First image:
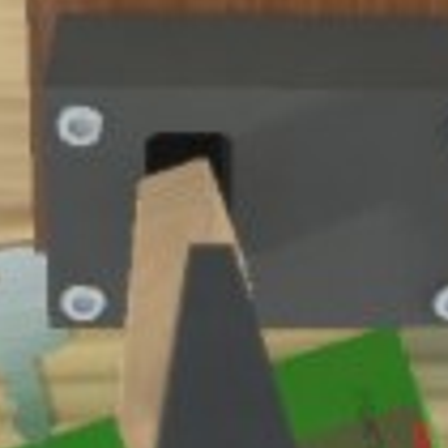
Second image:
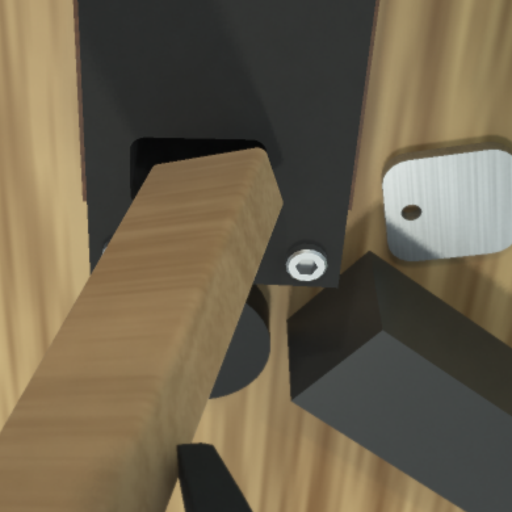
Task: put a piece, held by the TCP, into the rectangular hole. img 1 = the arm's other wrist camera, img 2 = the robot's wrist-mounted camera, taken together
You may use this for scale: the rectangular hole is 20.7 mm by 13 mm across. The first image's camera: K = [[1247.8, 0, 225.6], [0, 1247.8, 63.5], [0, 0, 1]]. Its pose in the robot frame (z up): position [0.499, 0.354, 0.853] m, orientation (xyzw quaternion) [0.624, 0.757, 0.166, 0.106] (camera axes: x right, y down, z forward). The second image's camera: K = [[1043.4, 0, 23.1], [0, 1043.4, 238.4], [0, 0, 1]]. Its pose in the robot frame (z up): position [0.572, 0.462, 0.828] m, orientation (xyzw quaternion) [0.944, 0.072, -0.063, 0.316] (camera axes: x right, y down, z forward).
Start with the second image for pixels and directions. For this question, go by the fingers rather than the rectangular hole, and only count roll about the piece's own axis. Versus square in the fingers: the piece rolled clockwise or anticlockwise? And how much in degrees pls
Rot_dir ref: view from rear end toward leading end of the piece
Anticlockwise, 20°
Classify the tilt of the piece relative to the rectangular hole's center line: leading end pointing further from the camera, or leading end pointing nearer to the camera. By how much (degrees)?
Nearer, 1°
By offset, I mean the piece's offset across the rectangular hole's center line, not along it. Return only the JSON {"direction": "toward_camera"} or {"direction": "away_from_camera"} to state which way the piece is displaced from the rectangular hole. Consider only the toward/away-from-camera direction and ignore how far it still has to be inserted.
{"direction": "toward_camera"}
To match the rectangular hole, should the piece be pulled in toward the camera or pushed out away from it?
Pushed out
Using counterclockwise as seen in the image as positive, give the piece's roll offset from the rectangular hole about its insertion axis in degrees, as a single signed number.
20
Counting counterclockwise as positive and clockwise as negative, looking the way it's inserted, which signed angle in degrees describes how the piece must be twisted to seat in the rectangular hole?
-20°
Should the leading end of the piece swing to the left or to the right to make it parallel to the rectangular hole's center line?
Left
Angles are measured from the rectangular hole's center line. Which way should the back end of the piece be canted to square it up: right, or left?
It should be canted right.
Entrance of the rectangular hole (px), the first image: [188, 195]
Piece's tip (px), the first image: [192, 227]
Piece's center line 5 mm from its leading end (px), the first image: [193, 237]
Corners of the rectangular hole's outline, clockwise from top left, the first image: [144, 132], [234, 132], [229, 256], [143, 255]
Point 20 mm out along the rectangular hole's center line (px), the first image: [191, 267]
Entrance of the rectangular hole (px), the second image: [196, 174]
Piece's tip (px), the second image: [216, 186]
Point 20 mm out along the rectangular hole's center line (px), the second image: [192, 251]
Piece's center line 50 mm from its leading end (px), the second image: [106, 414]
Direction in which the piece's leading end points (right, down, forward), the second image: [0.39, -0.57, 0.72]
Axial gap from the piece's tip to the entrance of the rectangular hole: 4.1 mm
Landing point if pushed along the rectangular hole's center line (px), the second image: [216, 171]
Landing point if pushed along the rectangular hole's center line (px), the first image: [191, 213]
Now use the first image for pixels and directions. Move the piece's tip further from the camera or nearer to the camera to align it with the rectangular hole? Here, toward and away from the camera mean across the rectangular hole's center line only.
Nearer
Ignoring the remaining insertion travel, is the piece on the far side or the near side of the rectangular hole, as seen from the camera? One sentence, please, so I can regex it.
It is on the far side.
